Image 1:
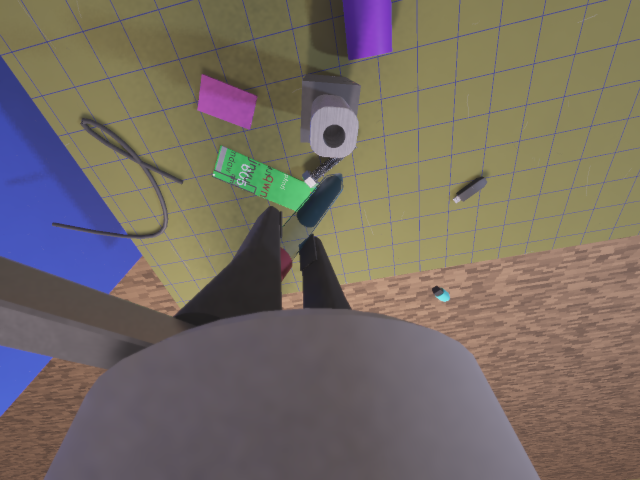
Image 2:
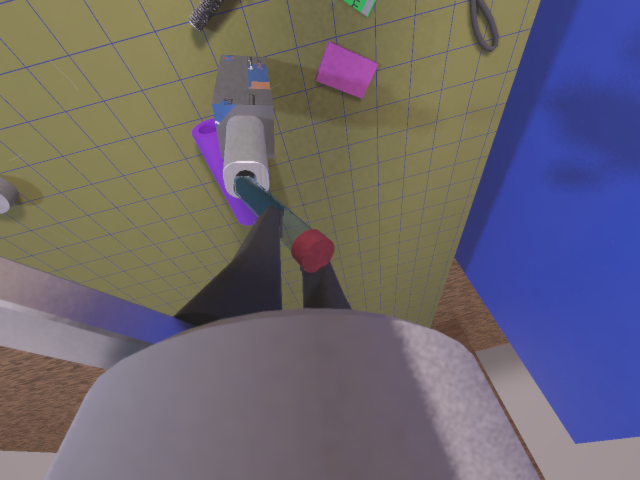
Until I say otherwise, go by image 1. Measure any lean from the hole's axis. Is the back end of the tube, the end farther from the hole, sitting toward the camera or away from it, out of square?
Away from it

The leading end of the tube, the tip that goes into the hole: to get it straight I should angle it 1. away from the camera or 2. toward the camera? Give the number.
1

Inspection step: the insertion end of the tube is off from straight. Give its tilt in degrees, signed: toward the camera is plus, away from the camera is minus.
2°

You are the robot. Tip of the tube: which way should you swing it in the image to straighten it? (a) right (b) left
b

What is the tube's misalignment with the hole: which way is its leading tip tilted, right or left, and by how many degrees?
Right, 27 degrees

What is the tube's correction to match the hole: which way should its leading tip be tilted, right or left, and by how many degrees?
Left, 27 degrees

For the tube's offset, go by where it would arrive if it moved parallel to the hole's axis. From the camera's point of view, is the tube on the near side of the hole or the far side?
The far side.
